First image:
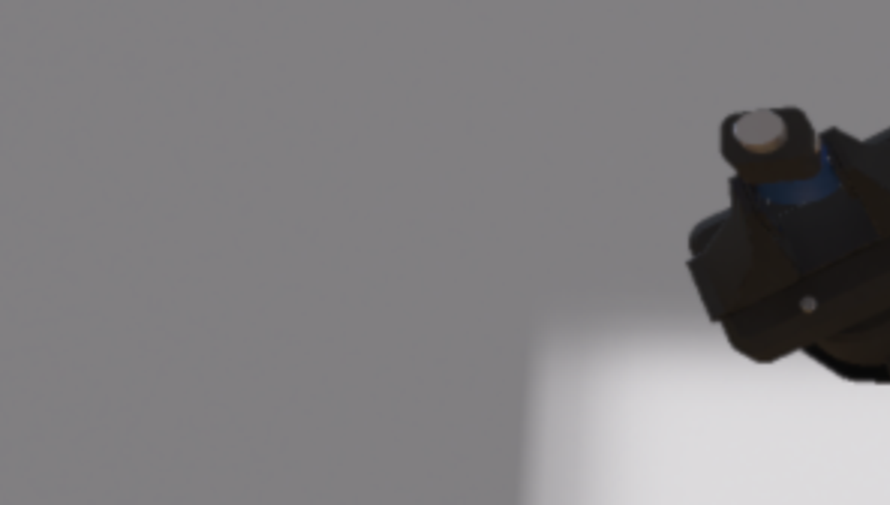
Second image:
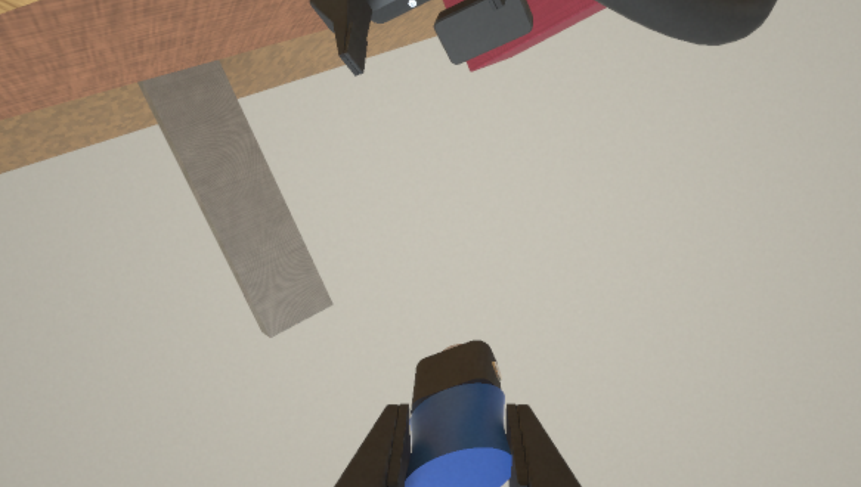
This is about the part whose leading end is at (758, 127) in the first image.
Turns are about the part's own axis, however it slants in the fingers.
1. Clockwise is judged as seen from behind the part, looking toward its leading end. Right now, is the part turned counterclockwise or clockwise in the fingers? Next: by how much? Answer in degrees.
Counterclockwise, 22°

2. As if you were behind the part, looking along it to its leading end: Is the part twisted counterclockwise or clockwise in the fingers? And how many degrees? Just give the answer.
Counterclockwise, 22°

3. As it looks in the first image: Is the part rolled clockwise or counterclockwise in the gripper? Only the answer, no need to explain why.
Clockwise

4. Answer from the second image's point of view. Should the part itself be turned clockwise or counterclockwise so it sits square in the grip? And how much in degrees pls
Clockwise, 22°
